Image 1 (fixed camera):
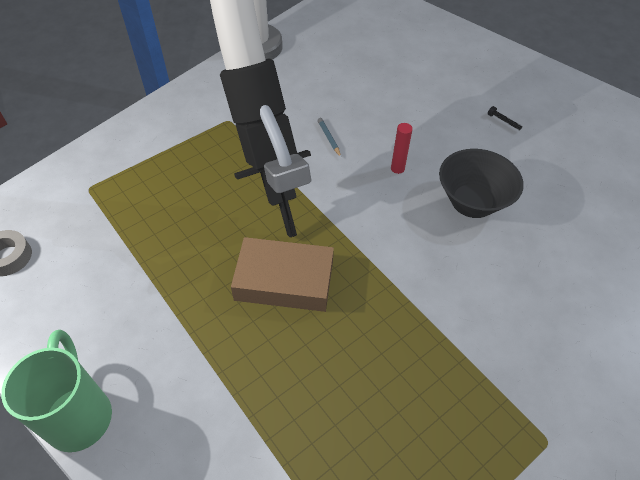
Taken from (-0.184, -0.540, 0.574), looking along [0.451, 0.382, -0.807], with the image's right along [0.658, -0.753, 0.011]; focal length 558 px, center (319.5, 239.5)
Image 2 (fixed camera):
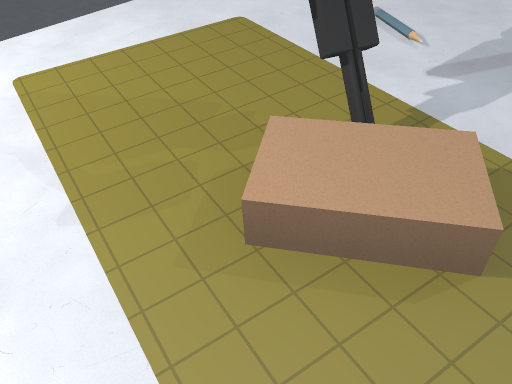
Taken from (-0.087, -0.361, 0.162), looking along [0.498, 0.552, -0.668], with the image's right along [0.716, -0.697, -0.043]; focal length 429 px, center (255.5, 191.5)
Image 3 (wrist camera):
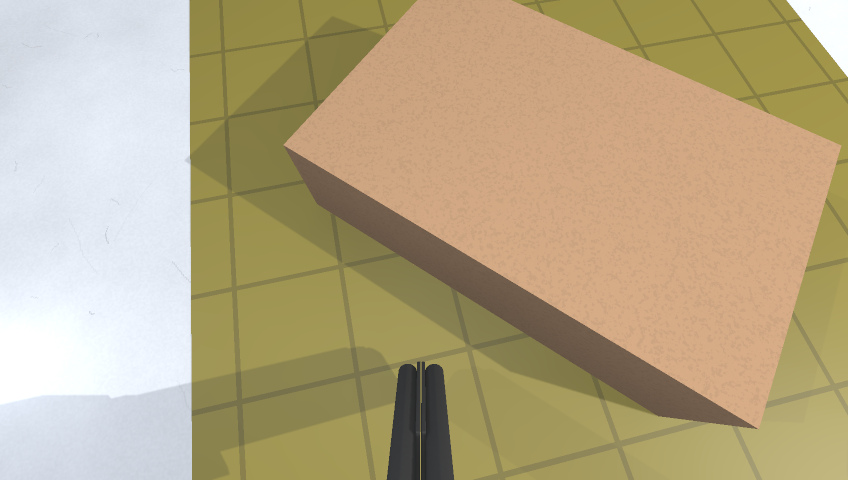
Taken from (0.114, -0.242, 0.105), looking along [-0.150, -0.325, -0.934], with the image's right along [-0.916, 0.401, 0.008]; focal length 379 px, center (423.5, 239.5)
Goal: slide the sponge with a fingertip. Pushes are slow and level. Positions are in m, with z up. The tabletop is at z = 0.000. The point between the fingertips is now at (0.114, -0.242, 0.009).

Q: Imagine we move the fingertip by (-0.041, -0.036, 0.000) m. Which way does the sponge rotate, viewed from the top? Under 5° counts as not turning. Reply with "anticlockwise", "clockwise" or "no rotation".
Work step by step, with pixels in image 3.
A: The push goes from (420, 385) to (504, 197).
In image 3, it goes mostly up.
The center of mass is at (544, 178). Projected to the push's height, it's at (537, 190).
The push's line passes left of the center of mass.
Pushing up, left of the center of mass, turns it clockwise.
Answer: clockwise

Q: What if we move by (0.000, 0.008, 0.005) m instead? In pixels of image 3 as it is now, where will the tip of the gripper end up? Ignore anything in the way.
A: (435, 421)

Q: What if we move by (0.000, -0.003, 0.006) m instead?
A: (415, 372)
